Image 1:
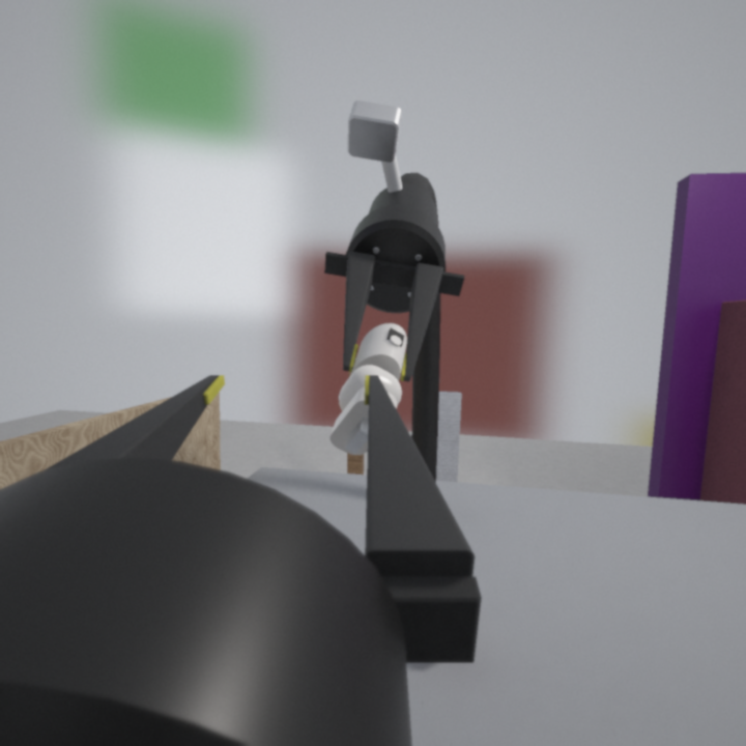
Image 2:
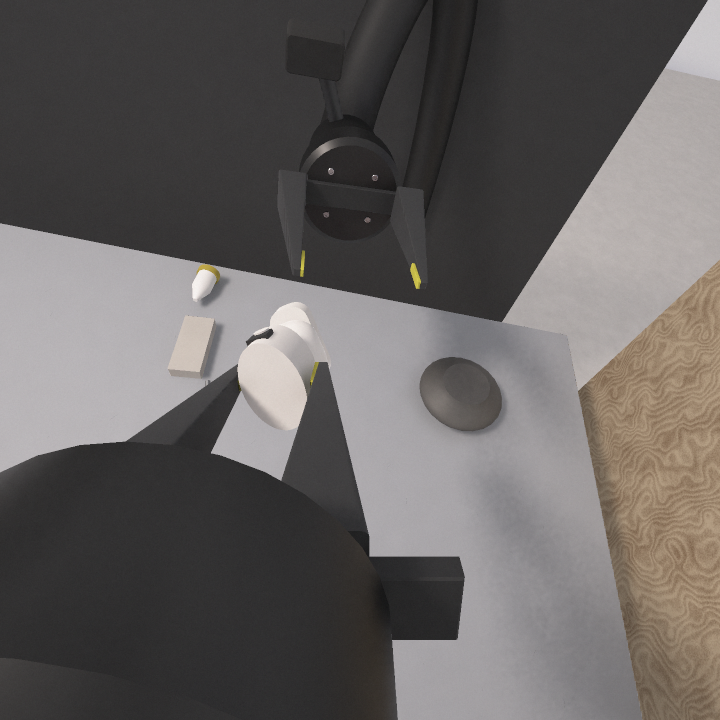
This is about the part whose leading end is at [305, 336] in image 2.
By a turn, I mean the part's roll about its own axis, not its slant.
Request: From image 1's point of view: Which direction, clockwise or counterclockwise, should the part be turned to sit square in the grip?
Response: Counterclockwise
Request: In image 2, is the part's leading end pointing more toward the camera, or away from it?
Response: Away
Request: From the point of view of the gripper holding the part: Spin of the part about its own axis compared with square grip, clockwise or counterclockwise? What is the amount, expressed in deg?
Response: Counterclockwise, 21°
